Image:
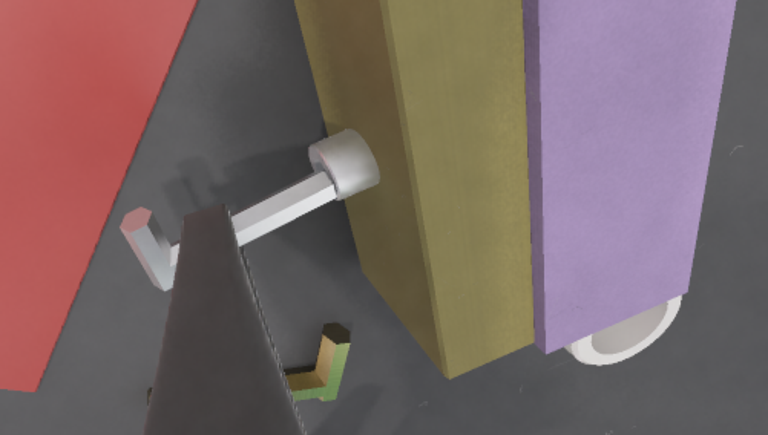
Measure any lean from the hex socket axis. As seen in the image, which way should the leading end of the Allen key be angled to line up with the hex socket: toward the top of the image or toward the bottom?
bottom

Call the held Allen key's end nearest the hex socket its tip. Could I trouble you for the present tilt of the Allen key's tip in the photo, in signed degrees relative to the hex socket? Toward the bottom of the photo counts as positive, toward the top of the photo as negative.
-3°

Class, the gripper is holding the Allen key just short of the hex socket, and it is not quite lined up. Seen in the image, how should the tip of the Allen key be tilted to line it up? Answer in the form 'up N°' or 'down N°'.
down 3°

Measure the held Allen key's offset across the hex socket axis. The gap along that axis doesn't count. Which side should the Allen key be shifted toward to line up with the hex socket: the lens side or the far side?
the far side

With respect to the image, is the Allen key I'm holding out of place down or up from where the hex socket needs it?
down

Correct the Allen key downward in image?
No

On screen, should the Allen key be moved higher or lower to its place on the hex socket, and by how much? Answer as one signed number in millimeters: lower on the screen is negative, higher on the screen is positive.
+2 mm
